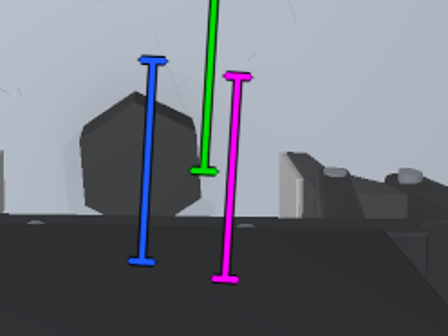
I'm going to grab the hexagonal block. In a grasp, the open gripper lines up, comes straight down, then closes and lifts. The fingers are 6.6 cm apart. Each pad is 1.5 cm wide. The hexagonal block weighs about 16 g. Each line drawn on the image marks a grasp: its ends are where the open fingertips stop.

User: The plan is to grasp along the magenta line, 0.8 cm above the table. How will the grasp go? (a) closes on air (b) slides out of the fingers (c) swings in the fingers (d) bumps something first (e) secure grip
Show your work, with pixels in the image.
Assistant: Open fingertips: (225, 279) and (237, 76)
Way in: clear.
Between the pads: nothing. They close 0.3 cm to the side of it.
Answer: a
